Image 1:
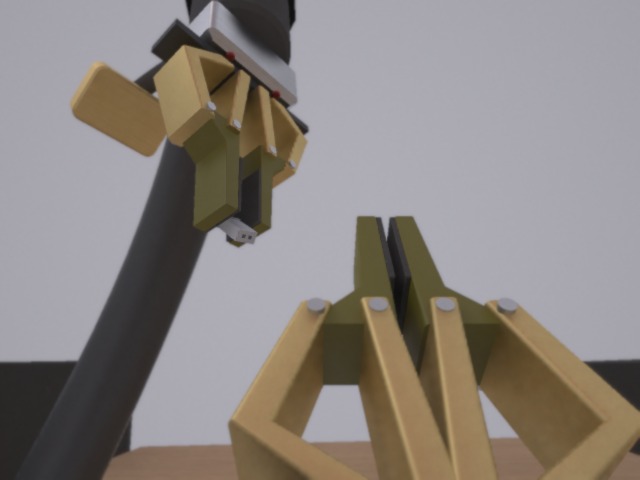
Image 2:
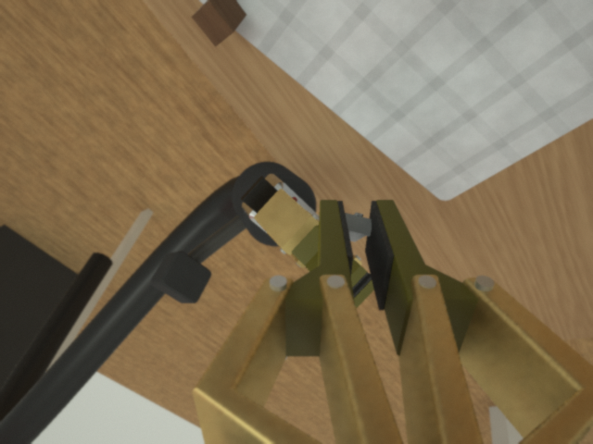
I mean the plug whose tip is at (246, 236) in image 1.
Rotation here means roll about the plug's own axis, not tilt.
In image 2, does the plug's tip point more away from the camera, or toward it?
away
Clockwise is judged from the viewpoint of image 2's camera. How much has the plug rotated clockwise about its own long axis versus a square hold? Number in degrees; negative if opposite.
13
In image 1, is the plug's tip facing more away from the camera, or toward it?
toward
